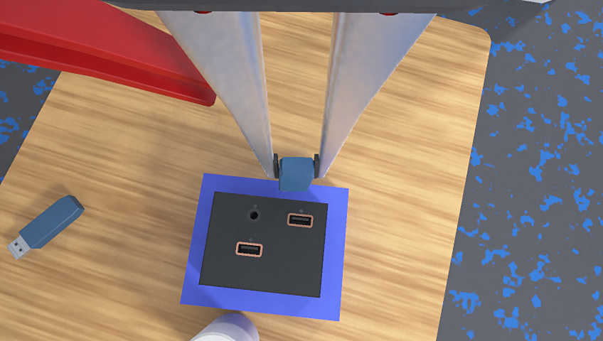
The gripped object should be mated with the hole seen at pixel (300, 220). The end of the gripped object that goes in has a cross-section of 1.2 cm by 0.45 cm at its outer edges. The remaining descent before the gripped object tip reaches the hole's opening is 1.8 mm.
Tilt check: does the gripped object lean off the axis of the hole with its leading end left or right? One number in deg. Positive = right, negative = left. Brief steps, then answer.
Leading end at (292, 187)
50 mm back along its center line: (297, 165)
If it were straight, that would be at (291, 165)
The difference has a component of 6.5 px right
At about 2.33 px/mm, that's 6.5 / 2.33 = 2.8 mm
Its tail end leans asin(2.8 / 50) = 3° that way, so its leading end points left
So: -3

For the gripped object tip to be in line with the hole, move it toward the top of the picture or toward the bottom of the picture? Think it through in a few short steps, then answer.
Leading end at (292, 187), hole at (300, 220)
Gap along the axis ≈ 1.8 mm
Pushed straight in, it lands at (292, 188)
Its miss has a component of 32.1 px toward the top of the picture
Scale that way ≈ 1.72 px/mm
Offset = 32.1 / 1.72 = 18.7 mm
So: Down

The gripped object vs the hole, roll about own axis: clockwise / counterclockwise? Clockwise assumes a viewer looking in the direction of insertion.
Counterclockwise

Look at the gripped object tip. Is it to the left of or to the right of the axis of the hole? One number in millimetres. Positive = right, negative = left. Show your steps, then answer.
Leading end at (292, 187), hole at (300, 220)
Gap along the axis ≈ 1.8 mm
Pushed straight in, it lands at (292, 188)
Its miss has a component of 8.0 px left
Scale that way ≈ 1.73 px/mm
Offset = 8.0 / 1.73 = 4.6 mm
So: -4.6

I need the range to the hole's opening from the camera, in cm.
18.9 cm

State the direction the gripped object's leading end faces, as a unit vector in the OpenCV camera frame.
[-0.07, 0.24, 0.97]

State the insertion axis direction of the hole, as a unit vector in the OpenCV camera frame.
[-0.02, 0.24, 0.97]
